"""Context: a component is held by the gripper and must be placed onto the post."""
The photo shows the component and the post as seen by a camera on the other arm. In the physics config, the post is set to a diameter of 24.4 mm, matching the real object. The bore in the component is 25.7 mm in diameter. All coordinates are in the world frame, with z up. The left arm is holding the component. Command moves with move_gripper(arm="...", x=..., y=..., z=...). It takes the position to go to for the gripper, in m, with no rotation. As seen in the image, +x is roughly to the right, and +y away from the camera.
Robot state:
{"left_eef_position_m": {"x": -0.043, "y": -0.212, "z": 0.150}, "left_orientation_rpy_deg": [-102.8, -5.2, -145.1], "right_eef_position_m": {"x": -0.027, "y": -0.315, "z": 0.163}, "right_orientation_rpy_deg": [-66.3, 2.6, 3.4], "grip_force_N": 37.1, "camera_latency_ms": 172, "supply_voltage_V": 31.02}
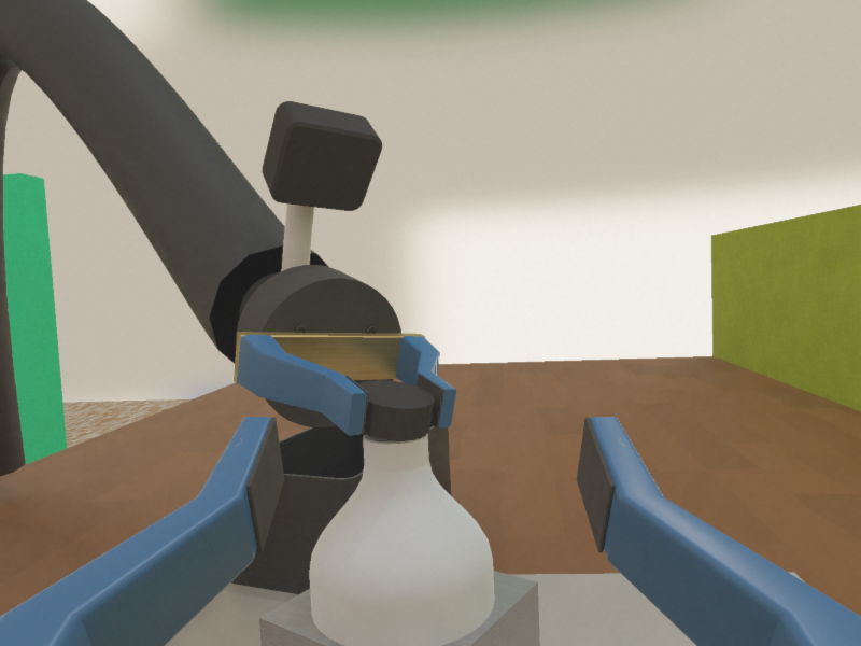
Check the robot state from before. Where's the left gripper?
{"x": -0.043, "y": -0.212, "z": 0.150}

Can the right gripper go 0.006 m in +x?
move_gripper(arm="right", x=-0.021, y=-0.315, z=0.163)
